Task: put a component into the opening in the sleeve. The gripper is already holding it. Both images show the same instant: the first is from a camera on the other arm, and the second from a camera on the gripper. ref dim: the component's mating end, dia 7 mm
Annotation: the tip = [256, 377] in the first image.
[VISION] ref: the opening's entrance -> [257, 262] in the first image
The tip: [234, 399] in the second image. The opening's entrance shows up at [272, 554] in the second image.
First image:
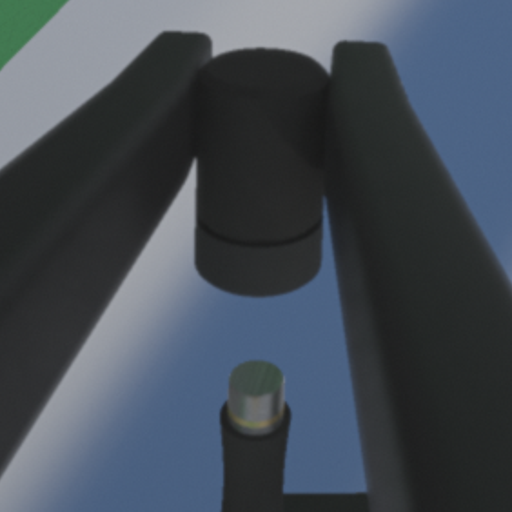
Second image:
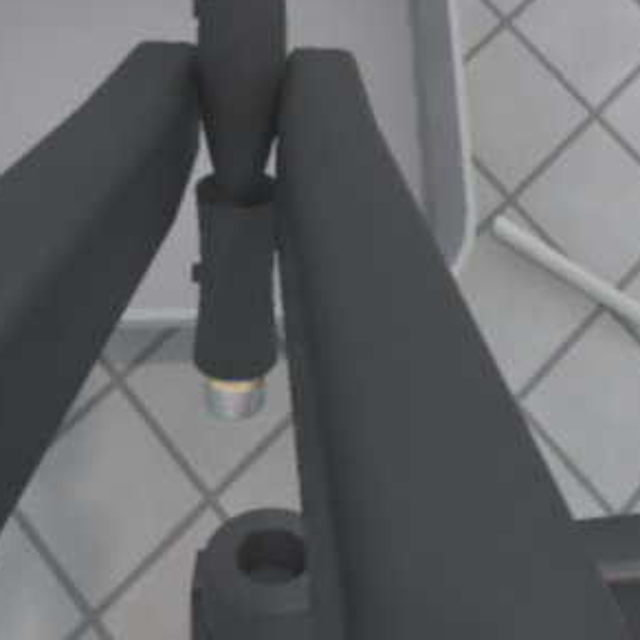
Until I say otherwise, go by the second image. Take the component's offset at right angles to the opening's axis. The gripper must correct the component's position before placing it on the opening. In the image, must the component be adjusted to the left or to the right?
To the right
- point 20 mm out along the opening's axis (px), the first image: [252, 416]
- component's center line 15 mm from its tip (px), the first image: [253, 485]
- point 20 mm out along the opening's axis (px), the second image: [277, 387]
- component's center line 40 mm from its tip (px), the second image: [242, 39]
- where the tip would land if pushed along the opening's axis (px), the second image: [230, 551]
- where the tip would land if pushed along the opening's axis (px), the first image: [261, 241]
